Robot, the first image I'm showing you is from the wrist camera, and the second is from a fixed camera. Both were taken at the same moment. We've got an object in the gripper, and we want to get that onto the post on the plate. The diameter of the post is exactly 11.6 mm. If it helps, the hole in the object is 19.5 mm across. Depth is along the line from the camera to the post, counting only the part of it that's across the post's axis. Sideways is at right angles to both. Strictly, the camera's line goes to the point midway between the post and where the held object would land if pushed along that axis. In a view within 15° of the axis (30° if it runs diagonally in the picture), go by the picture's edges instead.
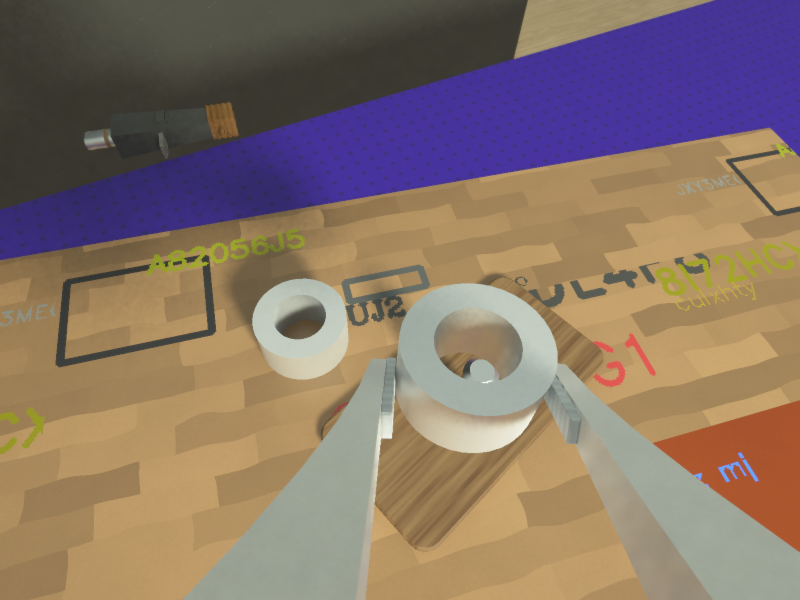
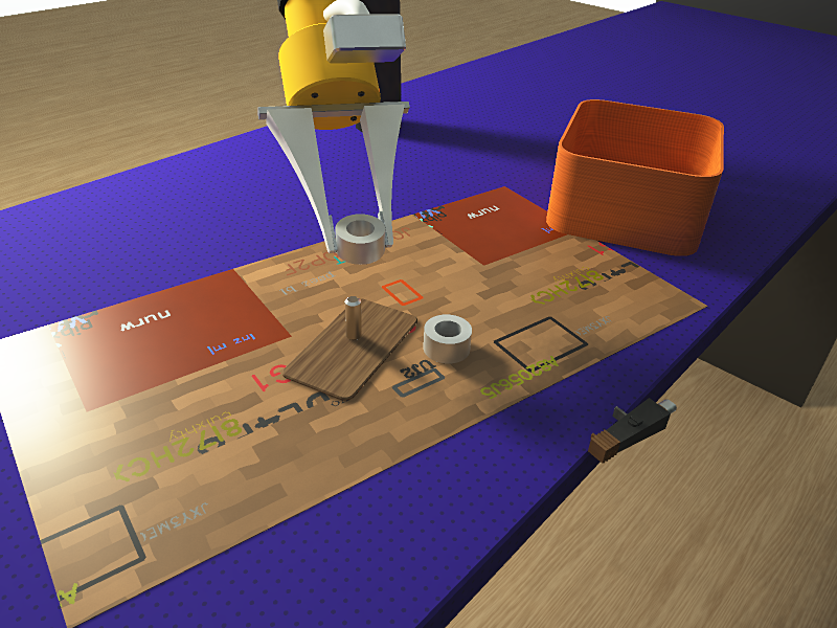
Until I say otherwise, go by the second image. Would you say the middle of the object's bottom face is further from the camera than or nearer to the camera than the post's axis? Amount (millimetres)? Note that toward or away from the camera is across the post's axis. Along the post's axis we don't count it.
further, 20.1 mm
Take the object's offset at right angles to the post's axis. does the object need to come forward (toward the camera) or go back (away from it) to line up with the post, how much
forward, 20.1 mm
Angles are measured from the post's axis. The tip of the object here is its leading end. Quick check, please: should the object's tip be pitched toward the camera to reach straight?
Yes
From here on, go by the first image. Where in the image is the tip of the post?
(482, 370)
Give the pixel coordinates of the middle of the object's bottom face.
(464, 385)
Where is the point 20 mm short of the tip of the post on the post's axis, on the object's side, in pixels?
(494, 340)
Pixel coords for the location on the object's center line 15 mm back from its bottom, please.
(475, 352)
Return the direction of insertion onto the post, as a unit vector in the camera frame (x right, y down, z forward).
[-0.04, 0.55, 0.84]
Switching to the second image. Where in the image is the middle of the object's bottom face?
(360, 249)
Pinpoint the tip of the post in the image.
(352, 299)
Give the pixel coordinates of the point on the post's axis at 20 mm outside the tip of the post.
(352, 275)
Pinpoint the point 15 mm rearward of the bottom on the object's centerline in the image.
(360, 232)
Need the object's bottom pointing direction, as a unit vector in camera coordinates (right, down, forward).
[-0.05, 0.73, 0.68]
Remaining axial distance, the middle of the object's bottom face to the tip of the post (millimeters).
28.9 mm
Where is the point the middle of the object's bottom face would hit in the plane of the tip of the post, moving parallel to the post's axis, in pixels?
(361, 283)
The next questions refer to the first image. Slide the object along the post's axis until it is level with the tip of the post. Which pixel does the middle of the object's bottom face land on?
(450, 425)
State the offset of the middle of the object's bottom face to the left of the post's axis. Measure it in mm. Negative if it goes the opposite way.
2.9
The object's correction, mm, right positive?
2.9 mm
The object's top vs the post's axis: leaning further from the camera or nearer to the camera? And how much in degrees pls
further, 6°
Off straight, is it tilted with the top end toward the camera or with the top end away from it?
Top away
